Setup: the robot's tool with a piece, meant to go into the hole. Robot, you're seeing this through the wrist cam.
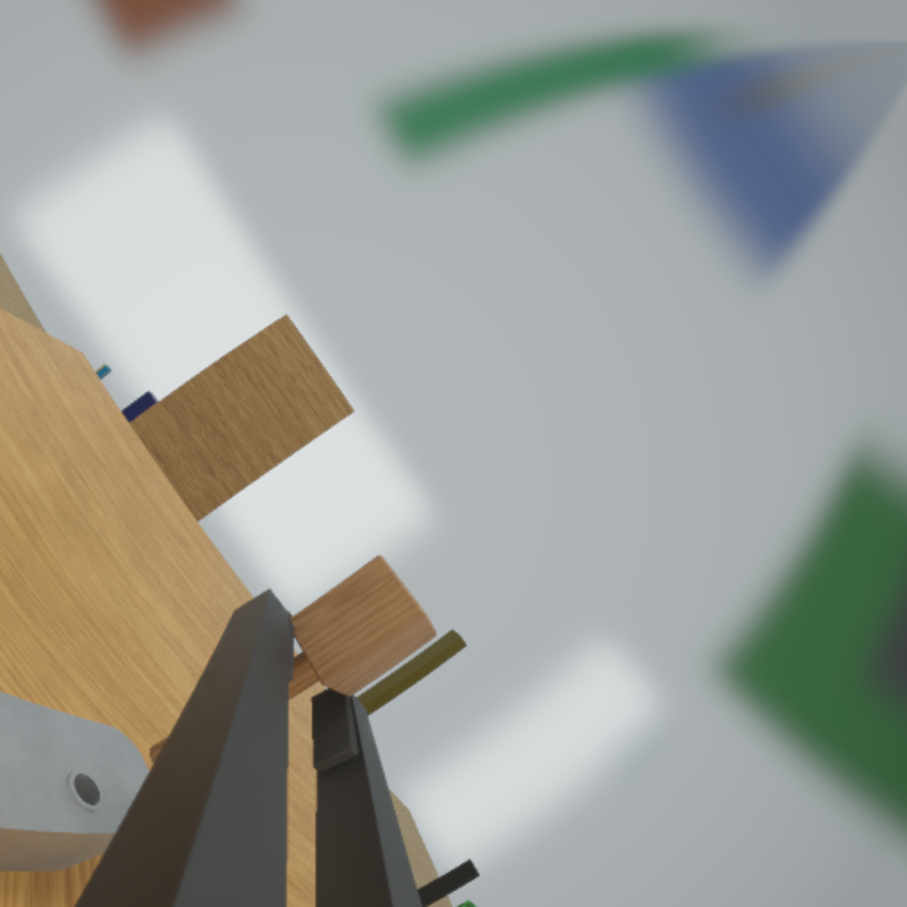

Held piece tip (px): (157, 760)
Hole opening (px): (87, 789)
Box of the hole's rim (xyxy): [74, 773, 100, 805]
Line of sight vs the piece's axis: 58°
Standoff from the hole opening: 17.9 mm
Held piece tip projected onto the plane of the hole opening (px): (102, 789)

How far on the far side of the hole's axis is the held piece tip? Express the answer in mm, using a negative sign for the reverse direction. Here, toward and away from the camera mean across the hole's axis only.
5.2

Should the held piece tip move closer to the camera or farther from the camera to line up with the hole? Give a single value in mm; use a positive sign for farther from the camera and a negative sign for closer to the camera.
-5.2

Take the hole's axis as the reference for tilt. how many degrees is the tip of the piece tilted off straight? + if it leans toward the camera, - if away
-2°
